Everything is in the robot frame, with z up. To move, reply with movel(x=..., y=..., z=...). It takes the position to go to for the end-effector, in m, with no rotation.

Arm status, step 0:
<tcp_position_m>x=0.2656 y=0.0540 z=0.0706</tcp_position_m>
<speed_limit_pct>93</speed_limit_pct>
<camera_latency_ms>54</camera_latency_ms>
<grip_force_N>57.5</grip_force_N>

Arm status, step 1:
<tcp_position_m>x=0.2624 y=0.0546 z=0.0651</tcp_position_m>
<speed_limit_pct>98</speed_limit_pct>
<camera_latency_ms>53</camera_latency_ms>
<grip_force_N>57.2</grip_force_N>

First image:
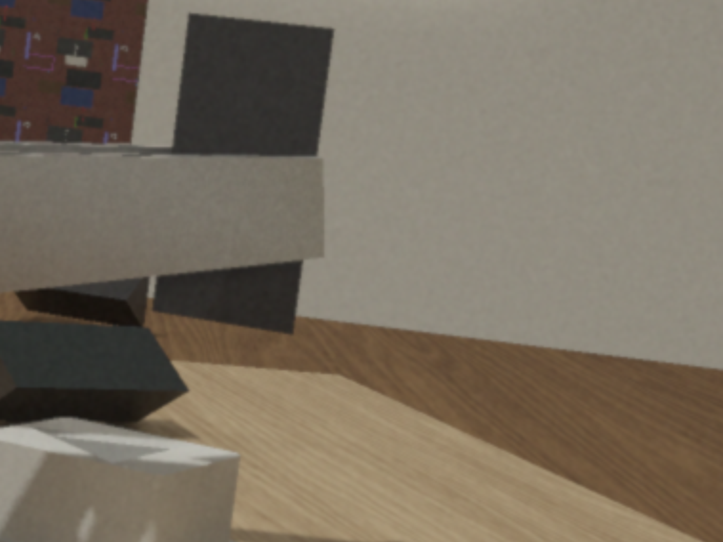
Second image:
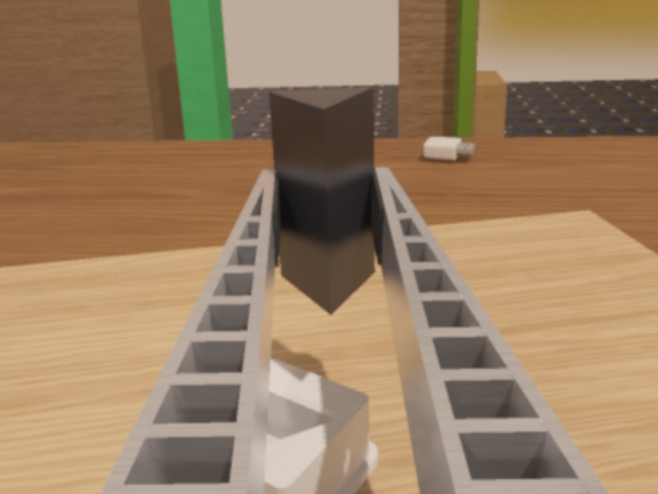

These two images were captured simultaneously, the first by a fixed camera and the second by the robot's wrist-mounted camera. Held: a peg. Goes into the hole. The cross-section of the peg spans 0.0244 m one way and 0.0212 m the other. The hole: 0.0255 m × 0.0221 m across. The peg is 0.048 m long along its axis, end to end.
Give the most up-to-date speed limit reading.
98%

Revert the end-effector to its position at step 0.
movel(x=0.2656, y=0.0540, z=0.0706)

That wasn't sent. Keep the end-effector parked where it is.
movel(x=0.2624, y=0.0546, z=0.0651)
